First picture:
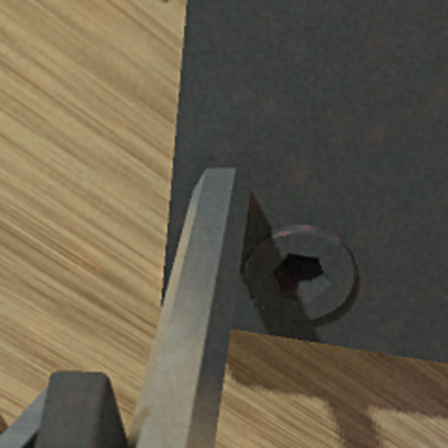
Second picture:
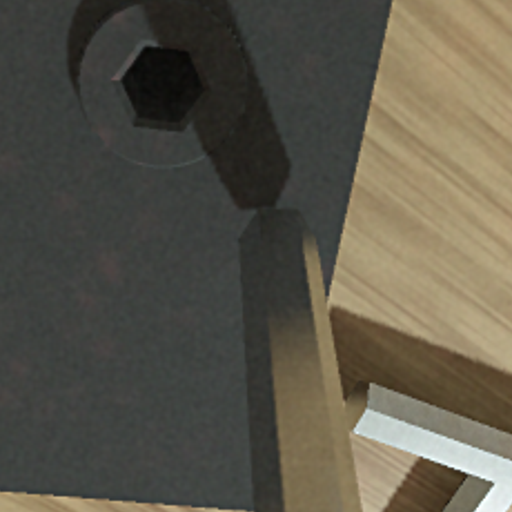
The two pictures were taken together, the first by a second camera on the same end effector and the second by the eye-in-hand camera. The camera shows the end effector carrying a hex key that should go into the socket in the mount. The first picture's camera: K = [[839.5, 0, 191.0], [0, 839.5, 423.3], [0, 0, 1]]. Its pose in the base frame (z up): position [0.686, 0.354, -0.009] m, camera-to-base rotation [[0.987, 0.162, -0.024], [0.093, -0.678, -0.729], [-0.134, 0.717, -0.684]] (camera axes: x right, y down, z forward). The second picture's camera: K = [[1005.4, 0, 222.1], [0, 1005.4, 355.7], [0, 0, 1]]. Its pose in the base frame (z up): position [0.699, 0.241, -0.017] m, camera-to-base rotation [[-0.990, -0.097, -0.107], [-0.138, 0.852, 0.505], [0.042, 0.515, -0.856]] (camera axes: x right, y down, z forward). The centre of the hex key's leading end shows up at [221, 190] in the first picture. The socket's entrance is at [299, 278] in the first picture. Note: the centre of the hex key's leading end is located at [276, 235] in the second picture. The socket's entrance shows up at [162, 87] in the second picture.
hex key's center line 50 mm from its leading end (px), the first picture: [181, 391]
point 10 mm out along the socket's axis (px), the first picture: [296, 316]
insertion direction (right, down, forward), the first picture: [0.13, -0.72, 0.68]
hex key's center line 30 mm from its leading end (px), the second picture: [296, 409]
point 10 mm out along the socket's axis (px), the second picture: [161, 116]
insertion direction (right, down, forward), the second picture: [-0.04, -0.51, 0.86]
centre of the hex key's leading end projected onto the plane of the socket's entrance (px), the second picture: [275, 230]
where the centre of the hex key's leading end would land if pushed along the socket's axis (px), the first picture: [222, 185]
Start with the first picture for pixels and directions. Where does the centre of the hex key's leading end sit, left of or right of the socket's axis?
left
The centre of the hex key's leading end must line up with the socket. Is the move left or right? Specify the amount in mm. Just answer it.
right, 13.9 mm
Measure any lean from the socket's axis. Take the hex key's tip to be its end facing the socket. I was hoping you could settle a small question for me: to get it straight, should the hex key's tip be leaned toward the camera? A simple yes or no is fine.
Yes
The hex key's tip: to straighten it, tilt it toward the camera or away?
Toward, by 7°.
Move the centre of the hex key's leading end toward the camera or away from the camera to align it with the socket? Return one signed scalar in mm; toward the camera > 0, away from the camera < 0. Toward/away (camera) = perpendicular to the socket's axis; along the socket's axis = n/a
-15.2
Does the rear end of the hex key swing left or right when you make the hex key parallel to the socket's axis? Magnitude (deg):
left, 1 degree
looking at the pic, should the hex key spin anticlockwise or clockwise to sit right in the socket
clockwise
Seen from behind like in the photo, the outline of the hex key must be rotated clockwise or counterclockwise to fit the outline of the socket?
clockwise
